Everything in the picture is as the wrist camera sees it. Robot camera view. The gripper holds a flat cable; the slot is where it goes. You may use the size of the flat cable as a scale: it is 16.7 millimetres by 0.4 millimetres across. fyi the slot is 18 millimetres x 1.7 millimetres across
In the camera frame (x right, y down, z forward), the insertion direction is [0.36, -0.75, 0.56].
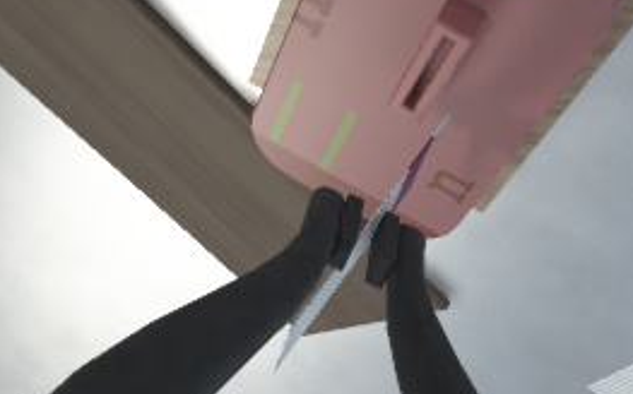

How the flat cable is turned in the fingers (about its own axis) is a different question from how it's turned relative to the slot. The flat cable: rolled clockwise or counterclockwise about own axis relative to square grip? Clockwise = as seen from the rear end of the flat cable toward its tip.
Counterclockwise
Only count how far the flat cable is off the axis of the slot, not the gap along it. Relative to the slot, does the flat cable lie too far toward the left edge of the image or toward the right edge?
It lies too far toward the right edge.
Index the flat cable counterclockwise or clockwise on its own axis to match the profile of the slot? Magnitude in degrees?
4 degrees clockwise
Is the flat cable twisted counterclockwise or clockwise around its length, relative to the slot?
Counterclockwise
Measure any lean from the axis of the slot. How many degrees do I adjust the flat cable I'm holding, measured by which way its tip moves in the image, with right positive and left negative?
-8°
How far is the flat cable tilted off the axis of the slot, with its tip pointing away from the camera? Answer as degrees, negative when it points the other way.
-7
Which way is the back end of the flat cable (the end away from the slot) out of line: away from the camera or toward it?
Away from the camera
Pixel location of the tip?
(434, 144)
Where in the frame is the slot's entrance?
(426, 75)
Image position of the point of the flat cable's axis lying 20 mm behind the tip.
(355, 251)
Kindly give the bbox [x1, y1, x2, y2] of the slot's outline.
[401, 36, 454, 111]
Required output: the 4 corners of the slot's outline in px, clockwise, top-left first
(443, 36), (454, 42), (411, 111), (401, 106)
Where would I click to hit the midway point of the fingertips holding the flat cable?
(368, 218)
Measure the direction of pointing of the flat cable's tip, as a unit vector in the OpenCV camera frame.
[0.51, -0.73, 0.46]
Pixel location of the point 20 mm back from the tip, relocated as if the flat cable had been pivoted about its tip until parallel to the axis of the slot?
(378, 255)
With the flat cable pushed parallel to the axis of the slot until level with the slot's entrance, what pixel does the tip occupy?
(462, 89)
